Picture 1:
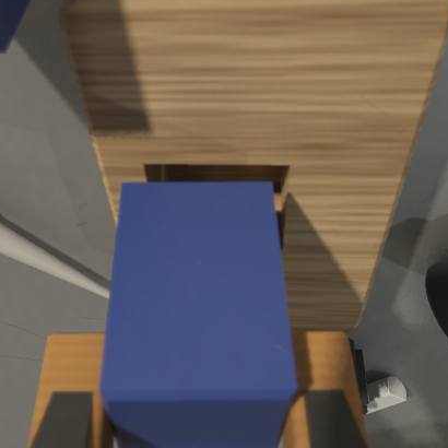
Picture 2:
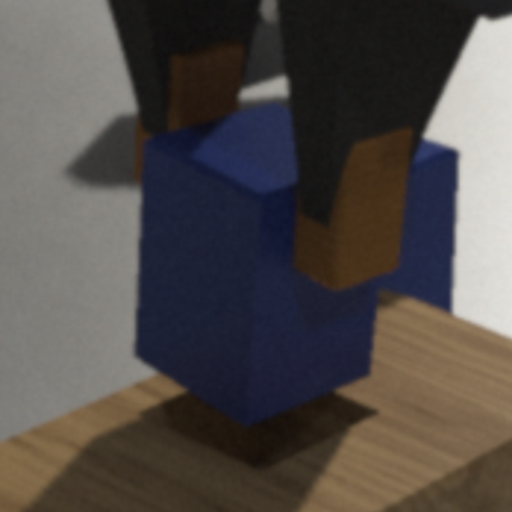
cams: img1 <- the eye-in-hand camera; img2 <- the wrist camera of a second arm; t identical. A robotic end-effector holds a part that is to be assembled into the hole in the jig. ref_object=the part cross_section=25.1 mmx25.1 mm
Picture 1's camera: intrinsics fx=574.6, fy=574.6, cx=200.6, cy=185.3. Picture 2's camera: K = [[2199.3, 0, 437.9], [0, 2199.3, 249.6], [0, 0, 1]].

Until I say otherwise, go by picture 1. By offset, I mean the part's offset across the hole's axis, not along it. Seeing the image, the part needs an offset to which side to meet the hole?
The right
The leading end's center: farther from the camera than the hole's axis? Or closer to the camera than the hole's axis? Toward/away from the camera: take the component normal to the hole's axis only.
Closer
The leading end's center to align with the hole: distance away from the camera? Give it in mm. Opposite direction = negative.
1.7
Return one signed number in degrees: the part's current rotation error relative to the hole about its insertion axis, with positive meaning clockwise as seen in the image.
4
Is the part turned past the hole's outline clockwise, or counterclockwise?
clockwise
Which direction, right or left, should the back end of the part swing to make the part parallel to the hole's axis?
Left
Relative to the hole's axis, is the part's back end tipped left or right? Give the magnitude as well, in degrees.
4° right
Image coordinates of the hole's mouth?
[218, 210]
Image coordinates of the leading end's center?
[197, 223]
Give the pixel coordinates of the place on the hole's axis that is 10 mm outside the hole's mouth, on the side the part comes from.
[216, 253]
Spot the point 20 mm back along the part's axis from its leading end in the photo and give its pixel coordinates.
[197, 322]
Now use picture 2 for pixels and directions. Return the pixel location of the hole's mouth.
[259, 412]
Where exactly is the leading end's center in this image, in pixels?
[252, 371]
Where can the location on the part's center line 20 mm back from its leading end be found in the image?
[260, 252]
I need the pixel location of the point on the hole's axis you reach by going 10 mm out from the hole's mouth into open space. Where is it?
[260, 352]
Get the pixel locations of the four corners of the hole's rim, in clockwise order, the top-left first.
[136, 412], [258, 358], [381, 412], [260, 472]
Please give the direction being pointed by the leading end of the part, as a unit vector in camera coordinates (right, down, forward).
[-0.10, 0.89, 0.44]
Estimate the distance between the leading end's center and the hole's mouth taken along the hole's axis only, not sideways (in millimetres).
4.9
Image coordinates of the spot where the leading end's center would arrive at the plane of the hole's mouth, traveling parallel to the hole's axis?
[252, 400]
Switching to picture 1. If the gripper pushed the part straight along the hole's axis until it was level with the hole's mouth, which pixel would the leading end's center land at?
[199, 203]
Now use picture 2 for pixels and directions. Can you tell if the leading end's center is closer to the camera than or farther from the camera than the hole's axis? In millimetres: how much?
4.0 mm farther
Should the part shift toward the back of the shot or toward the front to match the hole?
Toward the front
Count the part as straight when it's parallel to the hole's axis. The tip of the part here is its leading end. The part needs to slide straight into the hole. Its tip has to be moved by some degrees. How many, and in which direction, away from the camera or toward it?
3 degrees, toward the camera.
